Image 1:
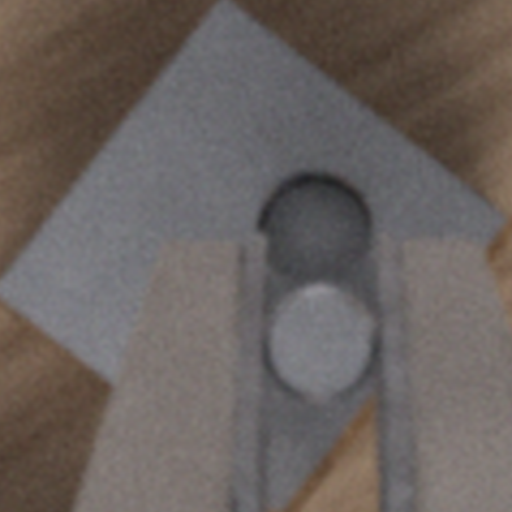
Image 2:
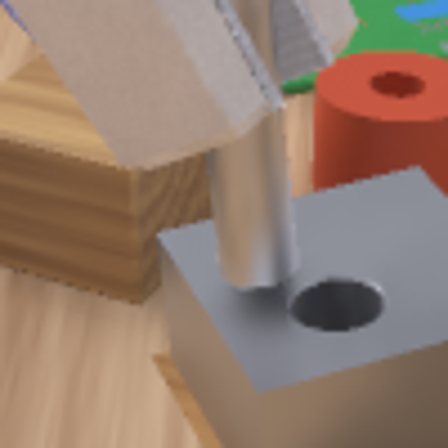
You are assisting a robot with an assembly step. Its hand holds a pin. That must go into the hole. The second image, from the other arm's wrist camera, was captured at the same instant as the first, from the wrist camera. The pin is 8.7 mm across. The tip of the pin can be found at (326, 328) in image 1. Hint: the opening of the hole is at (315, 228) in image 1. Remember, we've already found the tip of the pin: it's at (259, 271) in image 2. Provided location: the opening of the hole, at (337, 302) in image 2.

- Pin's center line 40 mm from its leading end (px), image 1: (319, 344)
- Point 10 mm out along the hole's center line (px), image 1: (315, 223)
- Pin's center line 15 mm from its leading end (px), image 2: (246, 152)
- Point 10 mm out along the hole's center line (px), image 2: (332, 224)
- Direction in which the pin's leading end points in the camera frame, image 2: [0.11, 0.81, 0.57]
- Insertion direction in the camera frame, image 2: [0.09, 0.79, 0.60]
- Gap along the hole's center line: 2 mm
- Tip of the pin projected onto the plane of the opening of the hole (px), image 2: (260, 287)
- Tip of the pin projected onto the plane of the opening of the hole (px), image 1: (326, 328)

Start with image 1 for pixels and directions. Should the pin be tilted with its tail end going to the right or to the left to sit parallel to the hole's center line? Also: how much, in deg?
Right, 1°

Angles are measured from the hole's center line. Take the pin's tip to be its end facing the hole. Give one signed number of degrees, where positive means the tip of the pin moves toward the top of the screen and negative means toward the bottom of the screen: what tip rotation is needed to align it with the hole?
-2

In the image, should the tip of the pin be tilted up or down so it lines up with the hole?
down

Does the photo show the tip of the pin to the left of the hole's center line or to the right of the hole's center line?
Right

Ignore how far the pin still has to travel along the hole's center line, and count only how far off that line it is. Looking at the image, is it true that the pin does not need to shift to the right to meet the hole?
Yes

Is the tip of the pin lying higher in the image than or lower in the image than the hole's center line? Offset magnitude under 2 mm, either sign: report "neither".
Lower

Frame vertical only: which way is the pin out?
Toward the bottom

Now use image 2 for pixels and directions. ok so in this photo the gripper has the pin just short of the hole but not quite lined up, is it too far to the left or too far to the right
too far to the left

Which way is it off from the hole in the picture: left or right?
Left
